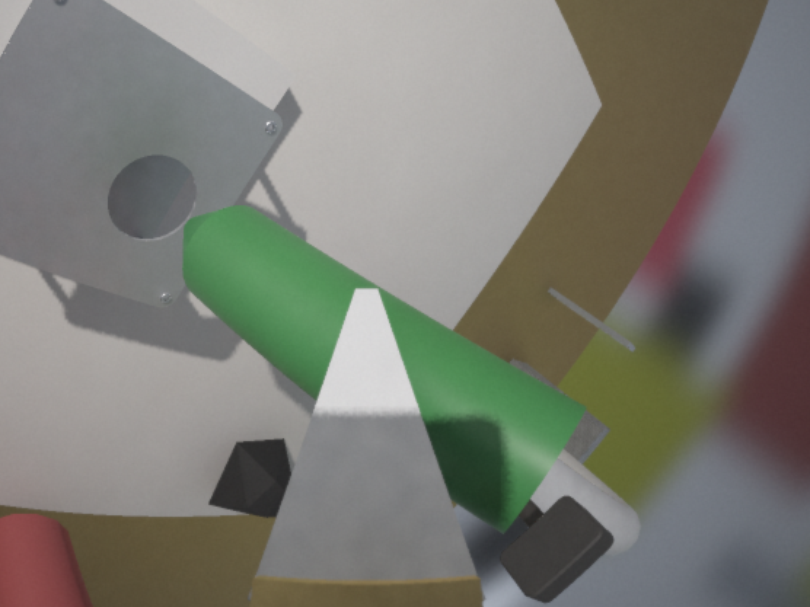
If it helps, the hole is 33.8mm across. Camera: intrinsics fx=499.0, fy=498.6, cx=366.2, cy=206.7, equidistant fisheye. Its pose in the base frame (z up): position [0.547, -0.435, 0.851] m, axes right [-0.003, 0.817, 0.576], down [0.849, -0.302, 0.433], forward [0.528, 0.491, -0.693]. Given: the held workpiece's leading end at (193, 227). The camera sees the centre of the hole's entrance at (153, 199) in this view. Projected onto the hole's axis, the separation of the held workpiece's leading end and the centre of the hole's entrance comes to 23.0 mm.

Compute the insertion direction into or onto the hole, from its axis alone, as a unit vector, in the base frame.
[0.00, 0.00, -1.00]
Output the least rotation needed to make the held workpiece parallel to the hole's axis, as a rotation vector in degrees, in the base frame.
[14, -3, 0]
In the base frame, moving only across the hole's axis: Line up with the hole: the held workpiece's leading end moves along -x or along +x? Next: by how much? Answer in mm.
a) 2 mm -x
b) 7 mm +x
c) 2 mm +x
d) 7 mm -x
a
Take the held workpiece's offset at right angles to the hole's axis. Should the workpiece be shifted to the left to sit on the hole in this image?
Yes
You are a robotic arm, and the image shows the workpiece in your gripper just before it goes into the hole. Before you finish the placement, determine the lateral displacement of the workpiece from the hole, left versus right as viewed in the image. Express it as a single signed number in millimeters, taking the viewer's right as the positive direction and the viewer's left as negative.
+8 mm
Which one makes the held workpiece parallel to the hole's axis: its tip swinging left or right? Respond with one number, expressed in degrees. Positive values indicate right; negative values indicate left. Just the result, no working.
14
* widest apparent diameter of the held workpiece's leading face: 24 px
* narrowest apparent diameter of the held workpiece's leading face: 18 px
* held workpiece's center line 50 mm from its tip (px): (296, 306)
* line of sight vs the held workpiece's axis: 42 degrees
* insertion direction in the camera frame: [-0.58, -0.43, 0.69]
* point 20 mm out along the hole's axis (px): (167, 225)
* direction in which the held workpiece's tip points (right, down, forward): [-0.75, -0.39, 0.53]
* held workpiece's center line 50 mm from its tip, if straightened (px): (257, 320)
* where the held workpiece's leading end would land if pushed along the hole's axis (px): (174, 198)
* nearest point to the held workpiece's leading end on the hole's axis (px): (170, 230)
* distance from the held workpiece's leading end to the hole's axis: 8 mm
